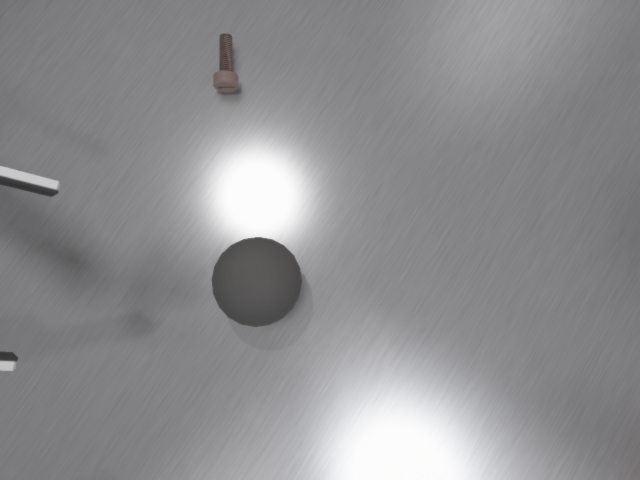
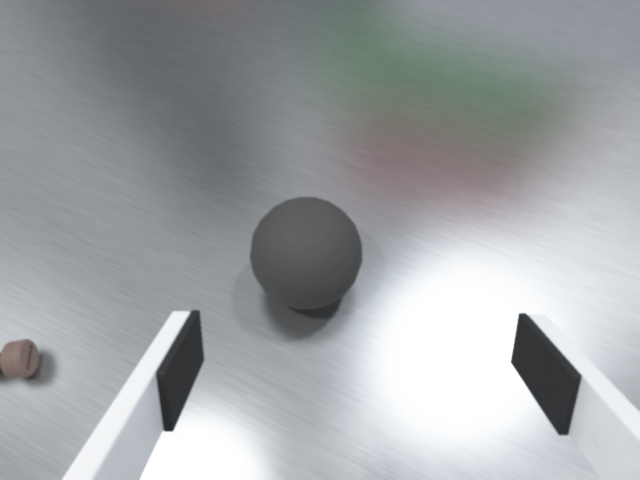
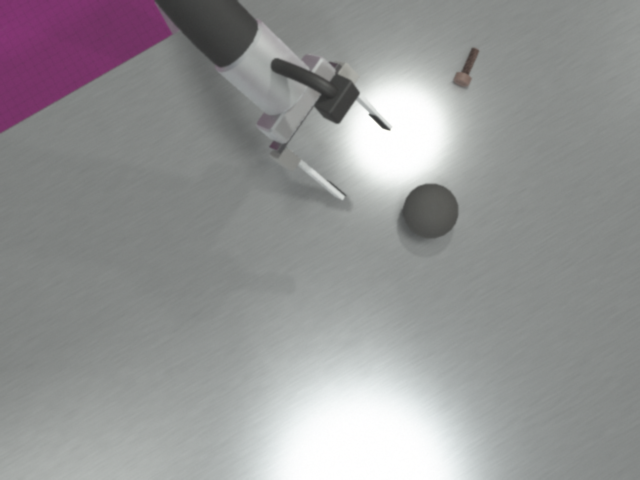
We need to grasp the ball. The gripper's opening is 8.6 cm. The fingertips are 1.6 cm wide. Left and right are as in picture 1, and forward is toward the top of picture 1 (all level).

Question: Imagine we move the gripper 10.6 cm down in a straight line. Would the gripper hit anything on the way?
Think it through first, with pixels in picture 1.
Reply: Path of the gripper's tip: [35, 273] to [117, 285]
Height above the table: 16.7 cm to 6.1 cm
Nothing is in the way.
Answer: No.
